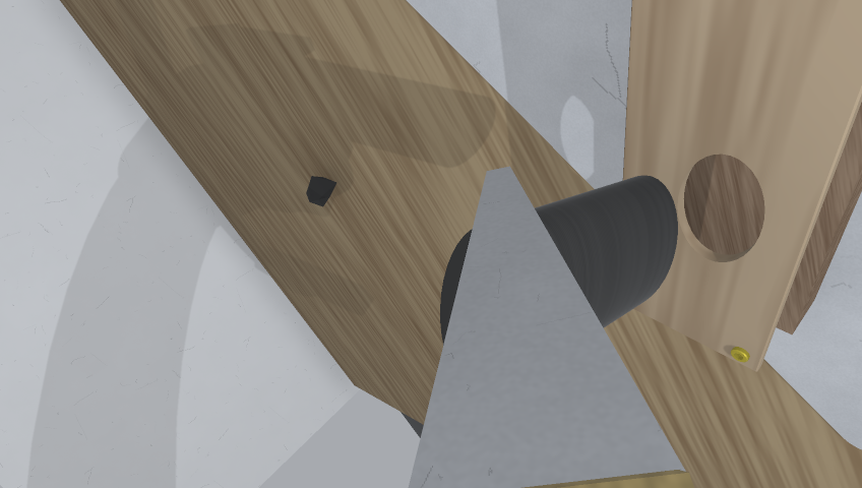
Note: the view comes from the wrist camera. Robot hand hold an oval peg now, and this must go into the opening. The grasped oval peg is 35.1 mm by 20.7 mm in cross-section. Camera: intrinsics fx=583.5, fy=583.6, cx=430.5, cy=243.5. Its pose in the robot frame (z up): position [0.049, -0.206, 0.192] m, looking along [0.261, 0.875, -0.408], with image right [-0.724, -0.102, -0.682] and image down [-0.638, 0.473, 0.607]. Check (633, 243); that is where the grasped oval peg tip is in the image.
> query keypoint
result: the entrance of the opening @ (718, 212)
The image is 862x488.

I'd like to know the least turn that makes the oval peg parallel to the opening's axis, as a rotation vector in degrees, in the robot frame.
[-25, -11, 0]
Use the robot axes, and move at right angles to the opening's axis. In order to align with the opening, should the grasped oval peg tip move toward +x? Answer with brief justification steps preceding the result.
Move to the right ≈ 10.5 mm, along [-1.00, -0.03, 0.00]
Move away from the viewer ≈ -5.9 mm, along [-0.03, 1.00, 0.00]
x: 10.5 × -1.0 + -5.9 × -0.03 = -10.3 mm
=> no
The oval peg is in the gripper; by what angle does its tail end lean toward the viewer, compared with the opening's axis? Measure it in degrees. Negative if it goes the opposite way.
26
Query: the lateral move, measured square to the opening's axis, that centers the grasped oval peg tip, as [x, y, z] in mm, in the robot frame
[-10.3, -6.2, 0.0]
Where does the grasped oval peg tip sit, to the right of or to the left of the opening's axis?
left
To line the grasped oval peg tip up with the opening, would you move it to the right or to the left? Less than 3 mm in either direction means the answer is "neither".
right
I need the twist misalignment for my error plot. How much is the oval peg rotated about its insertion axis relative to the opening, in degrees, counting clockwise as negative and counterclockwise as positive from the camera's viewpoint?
4°
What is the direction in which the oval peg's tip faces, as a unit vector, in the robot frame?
[-0.18, 0.42, -0.89]
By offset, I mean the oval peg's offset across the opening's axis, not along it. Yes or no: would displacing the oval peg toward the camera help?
Yes
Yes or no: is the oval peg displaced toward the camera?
No
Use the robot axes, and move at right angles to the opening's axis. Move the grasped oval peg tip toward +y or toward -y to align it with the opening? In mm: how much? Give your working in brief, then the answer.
Move to the right ≈ 10.5 mm, along [-1.00, -0.03, 0.00]
Move away from the viewer ≈ -5.9 mm, along [-0.03, 1.00, 0.00]
y: 10.5 × -0.03 + -5.9 × 1.0 = -6.2 mm
=> -y, 6.2 mm
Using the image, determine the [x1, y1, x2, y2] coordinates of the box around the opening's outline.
[677, 154, 764, 261]
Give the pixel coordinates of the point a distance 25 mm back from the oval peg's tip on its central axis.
(582, 268)
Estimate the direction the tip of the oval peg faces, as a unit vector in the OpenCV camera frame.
[0.70, -0.22, 0.68]
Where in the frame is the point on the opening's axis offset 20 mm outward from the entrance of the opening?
(677, 261)
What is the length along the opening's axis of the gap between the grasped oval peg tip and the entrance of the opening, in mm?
18.9 mm
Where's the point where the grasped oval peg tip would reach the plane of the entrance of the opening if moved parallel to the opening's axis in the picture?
(672, 199)
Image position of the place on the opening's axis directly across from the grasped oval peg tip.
(680, 258)
